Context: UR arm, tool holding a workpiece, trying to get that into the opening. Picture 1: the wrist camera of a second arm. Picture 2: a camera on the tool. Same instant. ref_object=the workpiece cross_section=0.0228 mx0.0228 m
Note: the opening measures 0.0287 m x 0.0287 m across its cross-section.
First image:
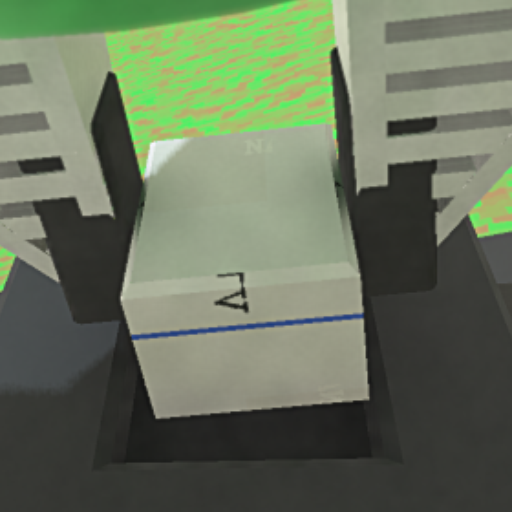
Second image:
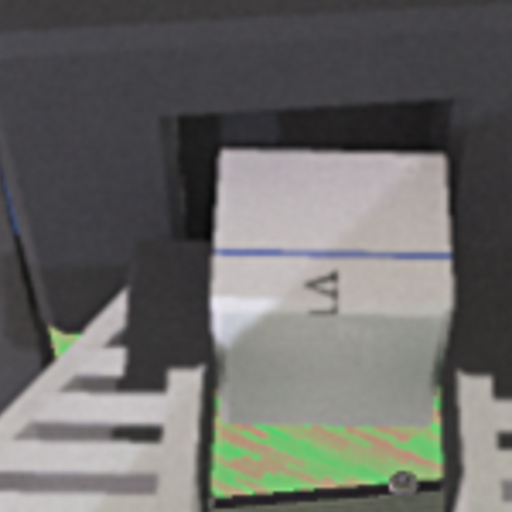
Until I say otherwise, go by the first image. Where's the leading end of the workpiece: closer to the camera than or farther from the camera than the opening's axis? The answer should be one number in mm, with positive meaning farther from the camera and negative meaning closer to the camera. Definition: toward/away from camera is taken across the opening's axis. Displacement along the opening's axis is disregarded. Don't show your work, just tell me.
0.0
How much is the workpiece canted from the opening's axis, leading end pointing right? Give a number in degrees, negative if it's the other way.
7
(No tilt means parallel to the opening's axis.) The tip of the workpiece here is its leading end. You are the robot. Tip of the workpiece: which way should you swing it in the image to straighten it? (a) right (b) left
b
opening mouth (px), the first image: [247, 327]
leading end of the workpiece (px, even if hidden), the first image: [260, 319]
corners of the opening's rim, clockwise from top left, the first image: [145, 238], [347, 234], [386, 449], [109, 454]
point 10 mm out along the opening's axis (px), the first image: [246, 269]
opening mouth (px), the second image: [313, 208]
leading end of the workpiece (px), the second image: [329, 217]
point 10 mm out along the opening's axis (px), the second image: [323, 281]
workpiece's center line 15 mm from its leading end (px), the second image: [329, 329]
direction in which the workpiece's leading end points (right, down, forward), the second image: [0.01, -0.83, 0.56]
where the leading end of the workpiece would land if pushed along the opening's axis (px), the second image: [328, 207]
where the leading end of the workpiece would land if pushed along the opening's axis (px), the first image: [260, 326]
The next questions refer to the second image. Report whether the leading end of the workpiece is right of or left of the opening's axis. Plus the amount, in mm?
1.6 mm right
